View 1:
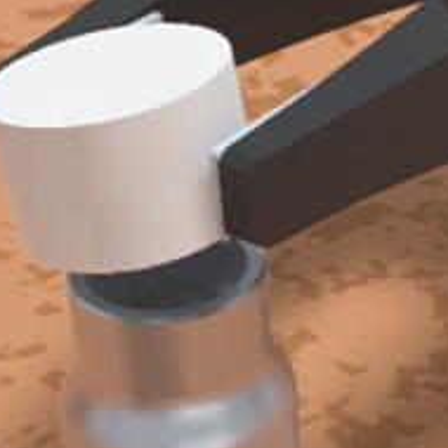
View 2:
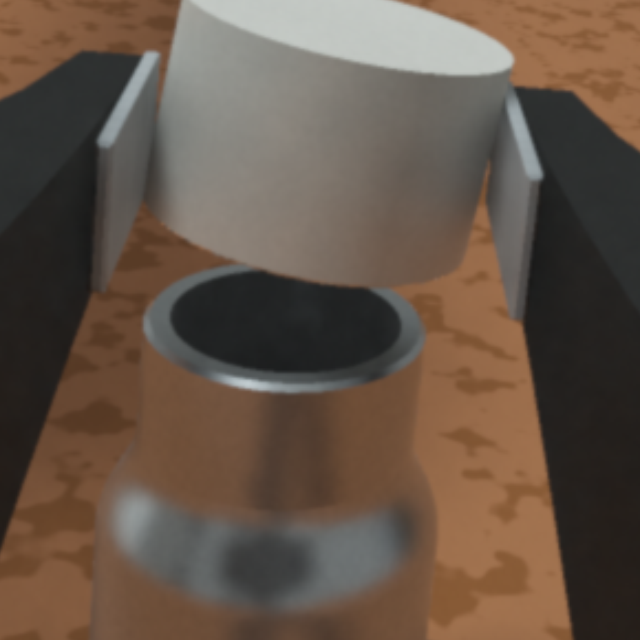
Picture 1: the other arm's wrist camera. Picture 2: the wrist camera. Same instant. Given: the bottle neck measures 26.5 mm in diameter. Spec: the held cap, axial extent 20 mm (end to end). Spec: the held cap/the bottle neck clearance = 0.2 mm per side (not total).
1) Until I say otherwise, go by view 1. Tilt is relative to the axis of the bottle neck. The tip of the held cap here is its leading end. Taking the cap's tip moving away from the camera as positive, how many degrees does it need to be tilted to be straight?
3°
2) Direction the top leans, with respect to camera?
Away from the camera.
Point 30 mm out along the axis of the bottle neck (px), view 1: (146, 57)
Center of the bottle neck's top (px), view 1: (166, 265)
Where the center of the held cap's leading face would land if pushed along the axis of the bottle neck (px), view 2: (298, 307)
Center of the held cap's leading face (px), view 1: (142, 212)
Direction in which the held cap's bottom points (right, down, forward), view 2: [-0.24, 0.96, 0.17]
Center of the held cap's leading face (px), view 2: (305, 220)
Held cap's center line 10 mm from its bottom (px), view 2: (328, 120)
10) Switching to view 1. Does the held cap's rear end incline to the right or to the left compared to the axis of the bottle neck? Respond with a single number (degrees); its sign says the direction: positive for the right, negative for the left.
-8
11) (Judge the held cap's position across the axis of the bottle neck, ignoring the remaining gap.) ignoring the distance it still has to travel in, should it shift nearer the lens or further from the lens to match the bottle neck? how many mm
further from the lens, 1.0 mm
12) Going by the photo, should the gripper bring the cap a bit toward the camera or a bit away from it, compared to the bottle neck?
A bit away from the camera, 1.0 mm.
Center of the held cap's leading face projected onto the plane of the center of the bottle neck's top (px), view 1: (148, 271)
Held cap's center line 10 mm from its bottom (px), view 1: (124, 142)
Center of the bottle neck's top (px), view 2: (287, 317)
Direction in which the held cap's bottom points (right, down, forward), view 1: [0.14, 0.87, 0.47]
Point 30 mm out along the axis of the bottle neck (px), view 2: (313, 11)
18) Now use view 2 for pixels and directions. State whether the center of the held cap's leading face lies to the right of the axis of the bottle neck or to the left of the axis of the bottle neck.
Right
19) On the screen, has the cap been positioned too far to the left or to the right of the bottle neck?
It has been positioned too far to the right.
